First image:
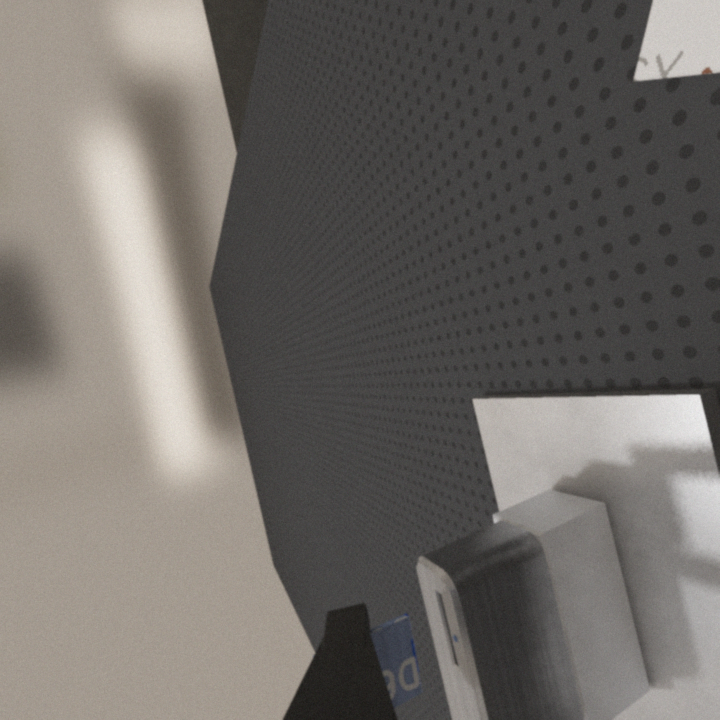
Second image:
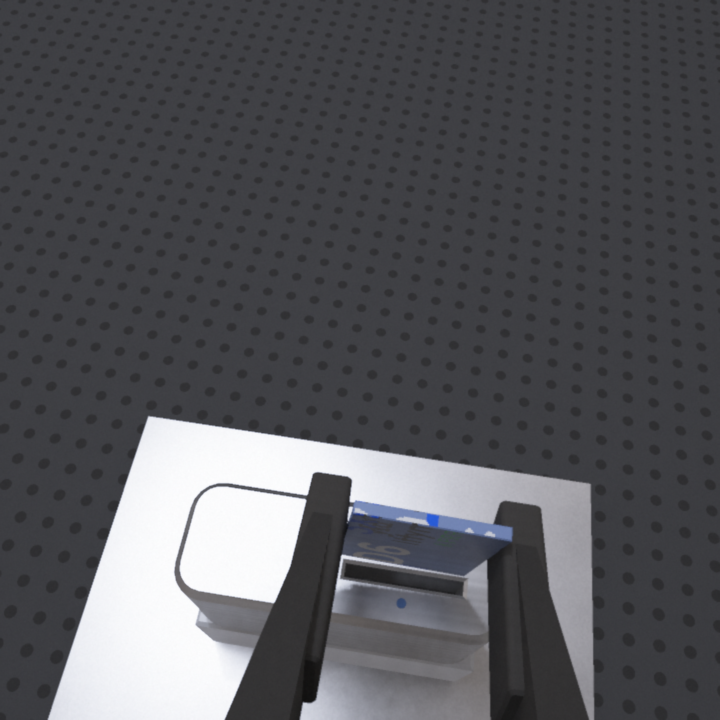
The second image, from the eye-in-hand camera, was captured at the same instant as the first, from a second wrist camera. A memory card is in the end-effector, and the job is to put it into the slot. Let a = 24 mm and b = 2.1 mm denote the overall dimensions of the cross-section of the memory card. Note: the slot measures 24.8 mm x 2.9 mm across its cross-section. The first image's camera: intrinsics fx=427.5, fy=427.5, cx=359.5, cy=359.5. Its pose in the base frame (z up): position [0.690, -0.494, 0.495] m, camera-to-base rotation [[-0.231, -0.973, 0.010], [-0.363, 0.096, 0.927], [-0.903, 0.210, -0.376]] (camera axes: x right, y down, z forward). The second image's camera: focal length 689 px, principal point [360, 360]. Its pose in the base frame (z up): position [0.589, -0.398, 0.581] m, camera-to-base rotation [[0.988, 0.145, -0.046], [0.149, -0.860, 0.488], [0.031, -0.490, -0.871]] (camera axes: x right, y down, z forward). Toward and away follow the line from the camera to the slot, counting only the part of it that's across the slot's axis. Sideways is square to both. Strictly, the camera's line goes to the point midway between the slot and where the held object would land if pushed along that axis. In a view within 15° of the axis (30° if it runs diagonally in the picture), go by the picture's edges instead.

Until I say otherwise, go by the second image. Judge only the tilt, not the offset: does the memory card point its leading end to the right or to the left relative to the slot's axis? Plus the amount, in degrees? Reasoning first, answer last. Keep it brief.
Leading end at [402, 560]
30 mm back along its center line: [431, 523]
If it were straight, that would be at [418, 513]
The difference has a component of 11.9 px to the right
At about 6.57 px/mm, that's 11.9 / 6.57 = 1.8 mm
Its back end leans asin(1.8 / 30) = 3° that way, so its leading end points to the left
So: 3° left
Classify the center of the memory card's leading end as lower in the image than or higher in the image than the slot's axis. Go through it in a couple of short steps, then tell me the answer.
Leading end at [402, 560], slot at [404, 578]
Gap along the axis ≈ 12.7 mm
Pushed straight in, it lands at [396, 574]
Its miss has a component of 4.0 px toward the top of the picture
Scale that way ≈ 4.98 px/mm
Offset = 4.0 / 4.98 = 0.8 mm
So: Higher
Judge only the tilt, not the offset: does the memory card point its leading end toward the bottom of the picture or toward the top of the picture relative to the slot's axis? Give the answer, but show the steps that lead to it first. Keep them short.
Leading end at [402, 560]
30 mm back along its center line: [431, 523]
If it were straight, that would be at [418, 513]
The difference has a component of 9.8 px toward the bottom of the picture
At about 6.49 px/mm, that's 9.8 / 6.49 = 1.5 mm
Its back end leans asin(1.5 / 30) = 3° that way, so its leading end points toward the top of the picture
So: Up
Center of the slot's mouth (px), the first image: [447, 630]
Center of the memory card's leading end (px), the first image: [414, 652]
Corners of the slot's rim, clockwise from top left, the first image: [436, 592], [440, 595], [458, 670], [453, 665]
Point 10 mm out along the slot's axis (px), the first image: [421, 644]
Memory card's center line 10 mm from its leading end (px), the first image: [387, 666]
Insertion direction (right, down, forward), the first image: [0.90, -0.21, 0.38]
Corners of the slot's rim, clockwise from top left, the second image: [345, 562], [464, 581], [463, 595], [343, 576]
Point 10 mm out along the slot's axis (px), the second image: [408, 567]
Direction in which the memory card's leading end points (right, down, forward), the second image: [-0.09, 0.44, 0.89]
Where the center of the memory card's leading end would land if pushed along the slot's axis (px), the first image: [447, 634]
